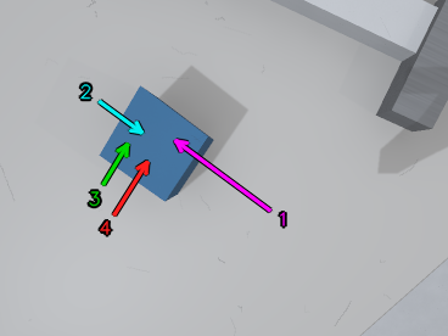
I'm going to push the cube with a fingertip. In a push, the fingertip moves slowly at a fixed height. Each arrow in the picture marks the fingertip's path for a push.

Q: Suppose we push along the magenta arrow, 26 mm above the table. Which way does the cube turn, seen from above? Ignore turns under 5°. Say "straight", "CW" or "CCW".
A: CCW
